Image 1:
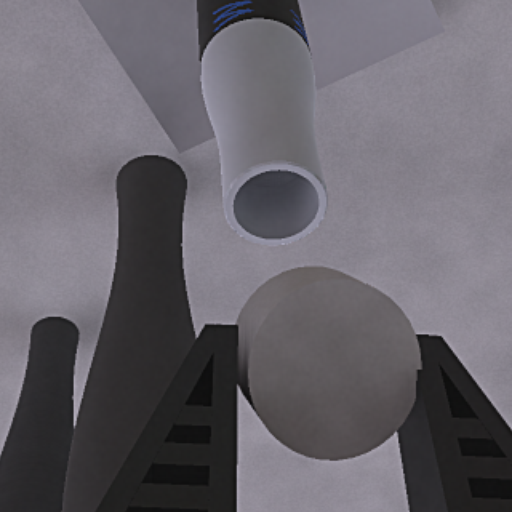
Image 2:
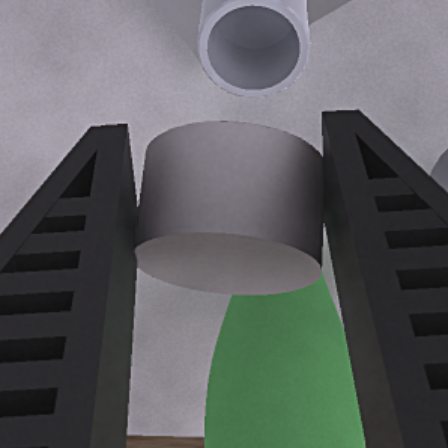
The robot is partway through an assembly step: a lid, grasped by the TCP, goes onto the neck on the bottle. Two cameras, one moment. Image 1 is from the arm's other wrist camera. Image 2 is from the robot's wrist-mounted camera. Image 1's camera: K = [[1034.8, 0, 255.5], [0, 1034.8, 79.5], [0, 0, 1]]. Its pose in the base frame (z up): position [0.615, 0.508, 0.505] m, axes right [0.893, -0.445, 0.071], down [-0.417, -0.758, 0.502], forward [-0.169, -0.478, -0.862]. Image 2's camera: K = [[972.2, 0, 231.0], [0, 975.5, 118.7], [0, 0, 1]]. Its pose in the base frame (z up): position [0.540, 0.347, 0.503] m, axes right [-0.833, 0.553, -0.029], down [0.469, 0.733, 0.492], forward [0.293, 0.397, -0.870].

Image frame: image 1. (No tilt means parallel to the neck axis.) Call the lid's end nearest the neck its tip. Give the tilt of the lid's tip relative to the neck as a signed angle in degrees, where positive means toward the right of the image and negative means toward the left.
-11°
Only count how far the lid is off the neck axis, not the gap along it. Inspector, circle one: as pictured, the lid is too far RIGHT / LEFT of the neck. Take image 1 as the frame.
Right
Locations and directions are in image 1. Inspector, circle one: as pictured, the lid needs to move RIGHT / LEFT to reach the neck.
Left
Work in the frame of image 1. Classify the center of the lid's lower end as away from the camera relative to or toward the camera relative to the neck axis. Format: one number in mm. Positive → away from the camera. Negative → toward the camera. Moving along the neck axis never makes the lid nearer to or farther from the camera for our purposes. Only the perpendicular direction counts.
0
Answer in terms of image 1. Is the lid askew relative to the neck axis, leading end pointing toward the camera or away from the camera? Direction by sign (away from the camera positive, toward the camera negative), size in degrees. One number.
32
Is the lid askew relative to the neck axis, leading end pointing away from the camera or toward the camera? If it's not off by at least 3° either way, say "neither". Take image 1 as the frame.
away
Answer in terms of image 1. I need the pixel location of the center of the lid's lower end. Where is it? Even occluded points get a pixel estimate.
(310, 347)
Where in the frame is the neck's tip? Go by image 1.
(276, 205)
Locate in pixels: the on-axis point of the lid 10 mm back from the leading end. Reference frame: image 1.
(327, 362)
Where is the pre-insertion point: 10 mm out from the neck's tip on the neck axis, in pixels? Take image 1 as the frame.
(281, 241)
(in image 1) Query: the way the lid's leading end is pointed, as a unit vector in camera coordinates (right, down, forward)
[-0.18, 0.05, 0.98]
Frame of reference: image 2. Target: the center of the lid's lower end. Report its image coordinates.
(235, 161)
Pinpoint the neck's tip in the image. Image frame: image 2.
(253, 48)
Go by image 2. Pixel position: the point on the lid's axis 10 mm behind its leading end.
(229, 232)
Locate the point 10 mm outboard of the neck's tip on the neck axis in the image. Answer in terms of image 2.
(252, 76)
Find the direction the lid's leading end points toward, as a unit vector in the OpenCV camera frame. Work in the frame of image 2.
[0.08, -0.89, 0.45]
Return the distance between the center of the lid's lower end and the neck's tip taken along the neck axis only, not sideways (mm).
34 mm
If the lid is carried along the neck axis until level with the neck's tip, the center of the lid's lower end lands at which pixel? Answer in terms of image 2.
(240, 49)
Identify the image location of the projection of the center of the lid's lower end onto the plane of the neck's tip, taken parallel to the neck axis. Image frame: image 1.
(287, 205)
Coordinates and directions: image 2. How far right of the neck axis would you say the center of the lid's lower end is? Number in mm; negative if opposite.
-2
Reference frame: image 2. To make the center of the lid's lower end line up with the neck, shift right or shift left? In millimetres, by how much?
right, 2 mm
